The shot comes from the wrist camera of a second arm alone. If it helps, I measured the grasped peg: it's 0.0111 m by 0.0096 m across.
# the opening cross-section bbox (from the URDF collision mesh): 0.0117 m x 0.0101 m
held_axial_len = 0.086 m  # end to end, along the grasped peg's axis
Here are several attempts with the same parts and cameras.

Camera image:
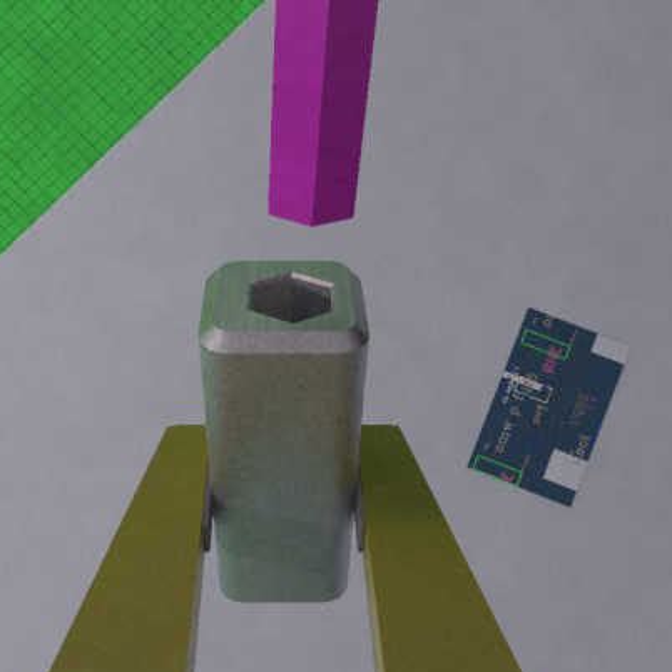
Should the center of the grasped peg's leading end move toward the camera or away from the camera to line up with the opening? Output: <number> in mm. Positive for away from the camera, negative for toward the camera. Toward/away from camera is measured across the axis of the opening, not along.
-0.1
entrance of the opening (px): (292, 296)

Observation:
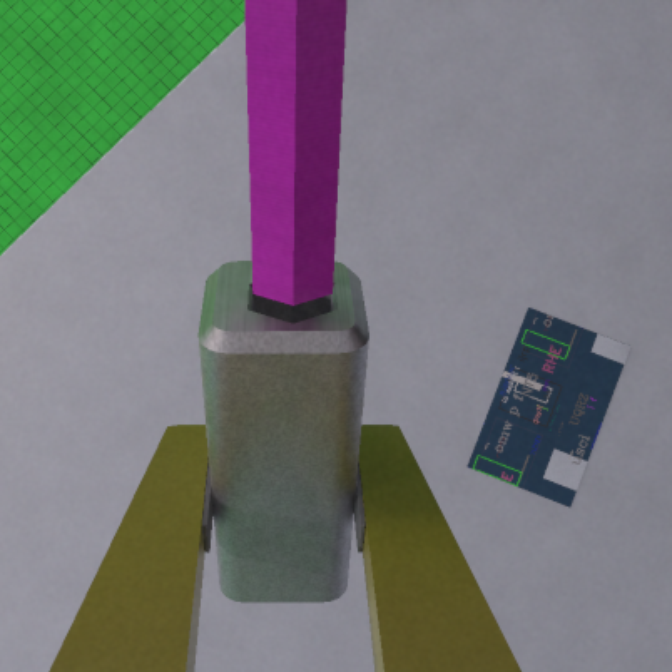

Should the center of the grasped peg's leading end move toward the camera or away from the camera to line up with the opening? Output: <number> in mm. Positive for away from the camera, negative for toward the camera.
0.0
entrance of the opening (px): (292, 296)

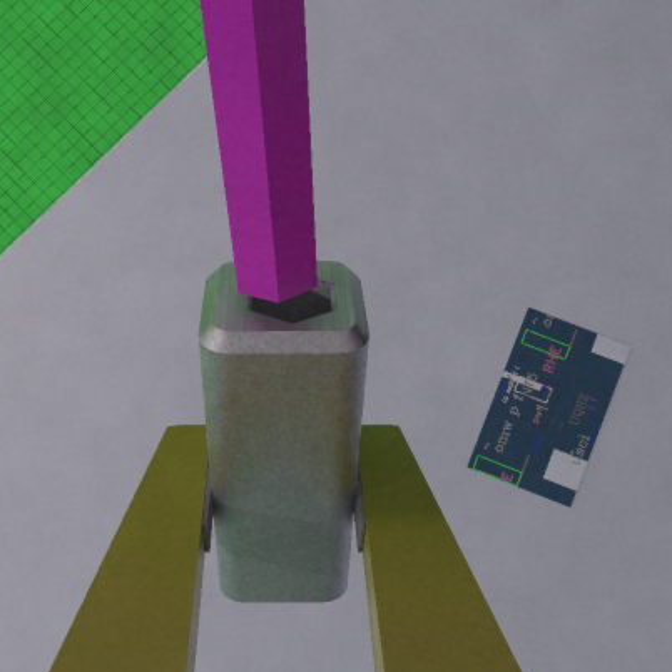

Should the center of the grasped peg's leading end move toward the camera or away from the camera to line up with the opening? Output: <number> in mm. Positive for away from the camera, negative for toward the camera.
-0.5
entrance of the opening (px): (292, 296)

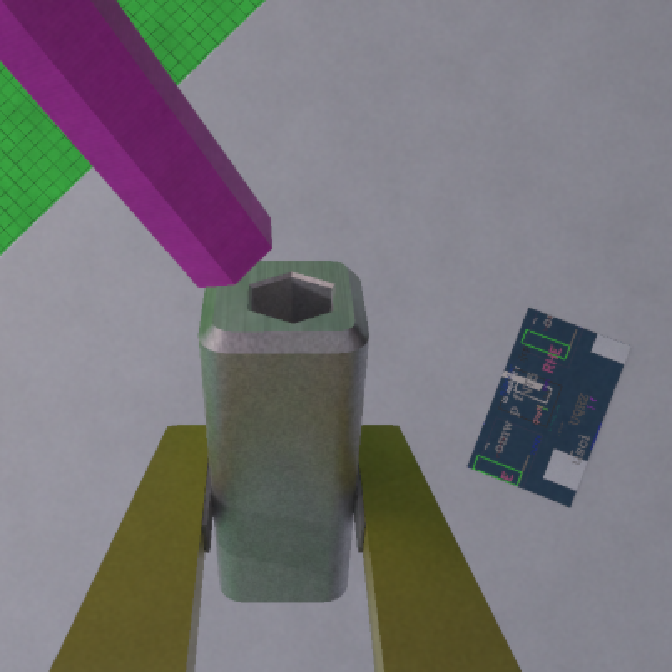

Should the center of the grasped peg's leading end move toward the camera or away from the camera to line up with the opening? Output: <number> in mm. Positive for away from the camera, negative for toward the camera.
6.5
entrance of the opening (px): (292, 296)

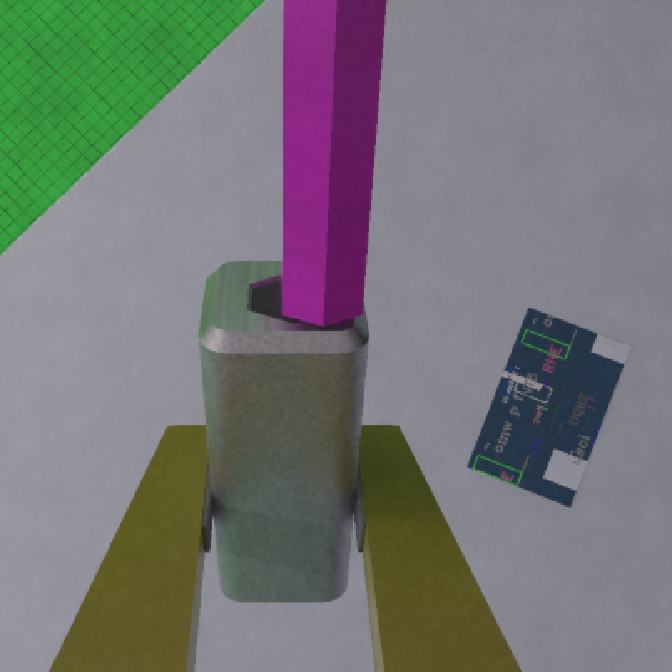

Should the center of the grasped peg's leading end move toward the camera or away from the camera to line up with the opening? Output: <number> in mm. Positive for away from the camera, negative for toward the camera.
2.3
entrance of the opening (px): (292, 296)

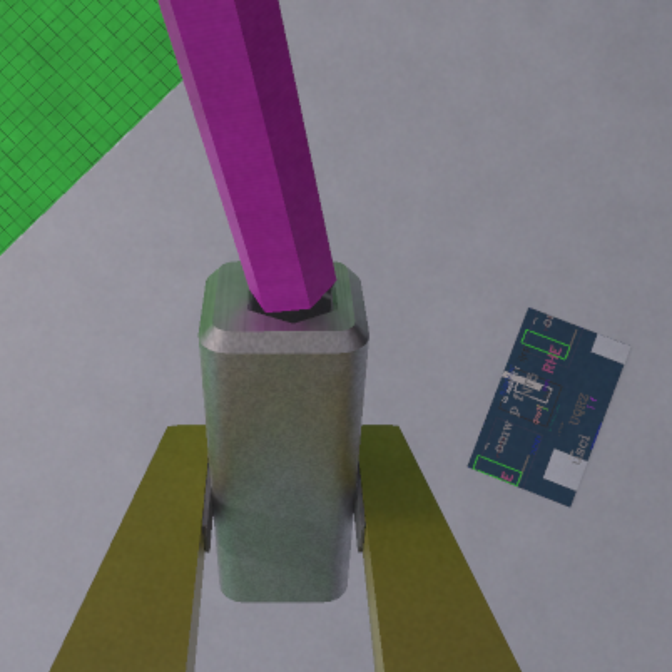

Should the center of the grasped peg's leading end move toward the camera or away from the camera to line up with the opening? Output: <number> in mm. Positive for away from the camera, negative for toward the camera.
-0.1
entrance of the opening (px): (292, 296)
